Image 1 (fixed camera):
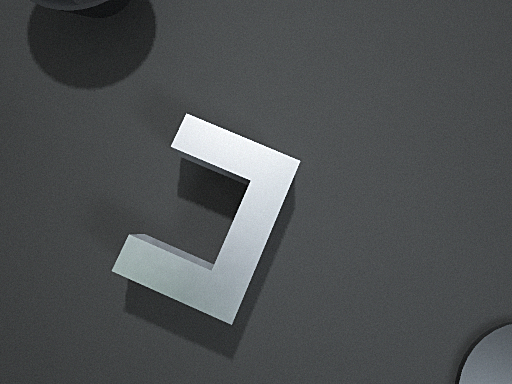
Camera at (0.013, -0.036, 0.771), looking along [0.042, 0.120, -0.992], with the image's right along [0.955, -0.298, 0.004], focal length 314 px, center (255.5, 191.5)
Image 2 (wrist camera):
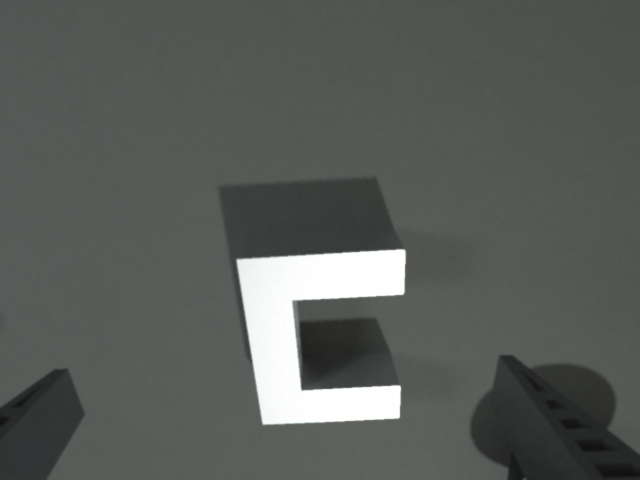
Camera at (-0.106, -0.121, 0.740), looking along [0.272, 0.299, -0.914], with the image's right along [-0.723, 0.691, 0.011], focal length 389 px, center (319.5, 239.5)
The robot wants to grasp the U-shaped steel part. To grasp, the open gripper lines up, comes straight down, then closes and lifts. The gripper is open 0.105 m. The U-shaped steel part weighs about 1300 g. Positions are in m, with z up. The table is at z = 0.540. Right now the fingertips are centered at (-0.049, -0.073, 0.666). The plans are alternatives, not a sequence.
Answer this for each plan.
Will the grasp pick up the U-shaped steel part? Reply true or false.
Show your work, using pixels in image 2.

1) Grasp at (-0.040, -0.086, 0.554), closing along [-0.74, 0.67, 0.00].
Open fingertips: (167, 222) and (373, 216)
Their height above the table: 0.014 m
Way in: clear.
Between the pads: nothing. They close 0.005 m to the side of it.
Answer: false

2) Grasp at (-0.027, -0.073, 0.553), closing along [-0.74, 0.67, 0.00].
Open fingertips: (172, 254) and (369, 248)
Their height above the table: 0.013 m
Way in: a finger hits the U-shaped steel part at (380, 274).
Answer: false
